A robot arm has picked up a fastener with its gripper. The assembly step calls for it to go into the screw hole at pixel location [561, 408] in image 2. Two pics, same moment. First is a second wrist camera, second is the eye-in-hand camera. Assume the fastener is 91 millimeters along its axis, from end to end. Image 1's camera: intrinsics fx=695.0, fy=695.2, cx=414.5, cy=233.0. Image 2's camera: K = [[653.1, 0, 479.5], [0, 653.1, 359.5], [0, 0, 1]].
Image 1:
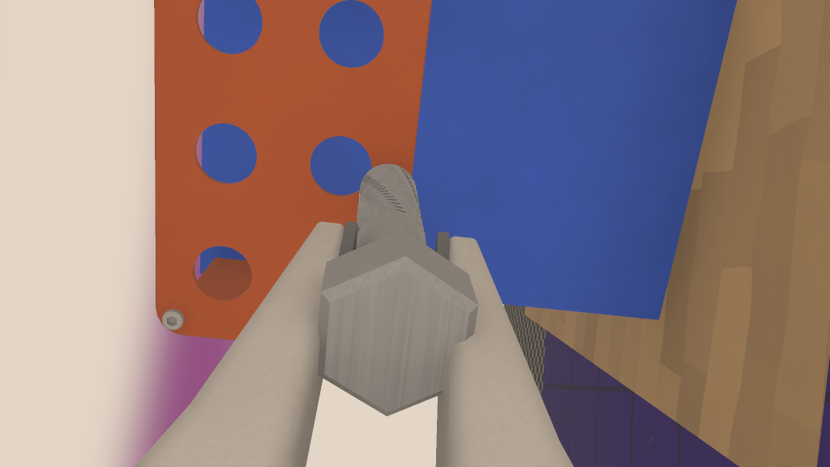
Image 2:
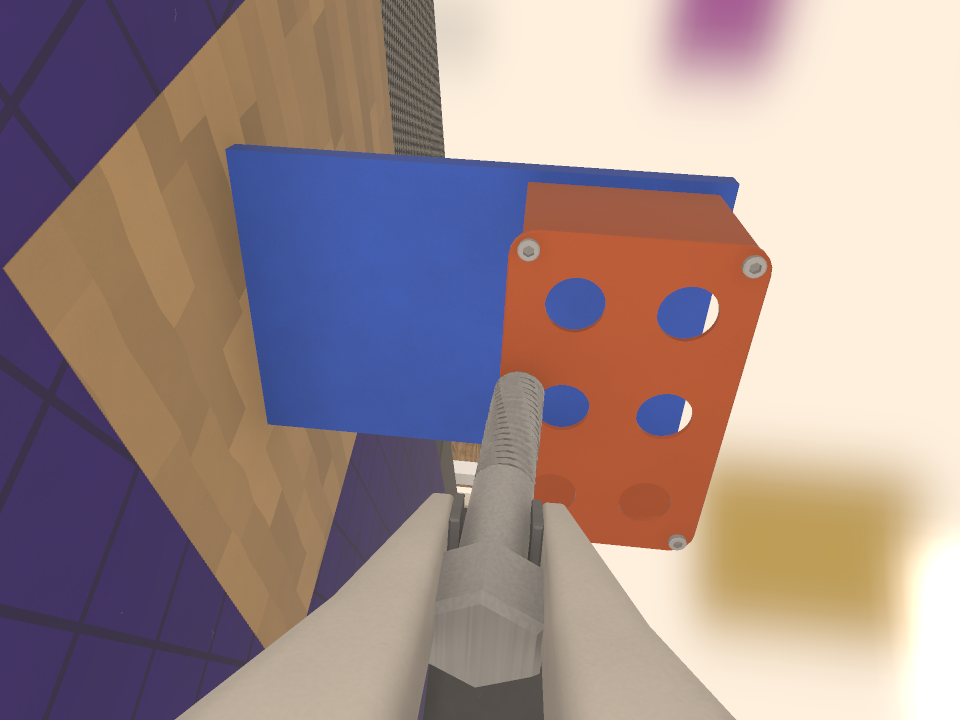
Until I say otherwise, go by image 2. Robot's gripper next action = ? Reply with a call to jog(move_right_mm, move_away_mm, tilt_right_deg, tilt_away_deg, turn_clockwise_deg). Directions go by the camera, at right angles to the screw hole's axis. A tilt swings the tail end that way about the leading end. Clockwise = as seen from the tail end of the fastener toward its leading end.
jog(13.3, 6.0, 3, 1, 0)
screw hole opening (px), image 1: (340, 166)
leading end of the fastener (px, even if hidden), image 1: (387, 189)
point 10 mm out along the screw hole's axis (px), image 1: (336, 175)
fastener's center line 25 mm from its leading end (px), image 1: (389, 216)
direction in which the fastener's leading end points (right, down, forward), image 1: [-0.05, -0.33, 0.94]
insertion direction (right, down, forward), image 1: [0.00, -0.31, 0.95]
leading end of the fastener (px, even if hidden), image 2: (519, 391)
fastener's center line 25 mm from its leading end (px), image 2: (511, 440)
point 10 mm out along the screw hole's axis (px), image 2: (562, 427)
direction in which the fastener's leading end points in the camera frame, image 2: [0.14, -0.50, 0.86]
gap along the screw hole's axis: 1 mm
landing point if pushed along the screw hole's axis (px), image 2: (519, 391)
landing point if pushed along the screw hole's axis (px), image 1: (387, 189)
